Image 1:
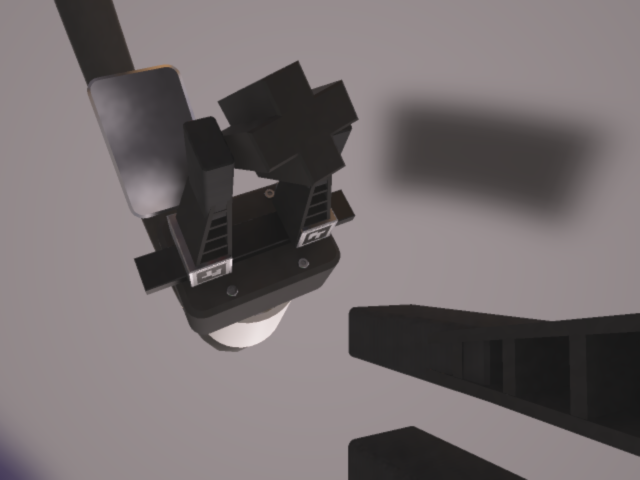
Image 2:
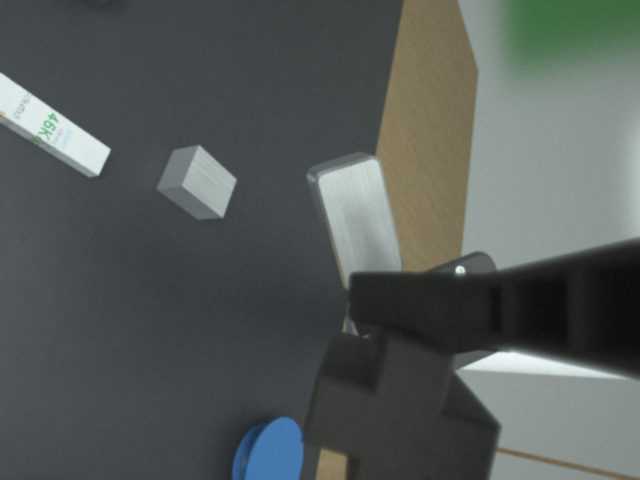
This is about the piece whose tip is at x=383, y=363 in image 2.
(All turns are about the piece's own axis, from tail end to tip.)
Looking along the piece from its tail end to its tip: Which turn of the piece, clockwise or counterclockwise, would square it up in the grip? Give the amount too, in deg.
13.3° counterclockwise
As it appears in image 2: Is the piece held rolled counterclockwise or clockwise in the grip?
Clockwise
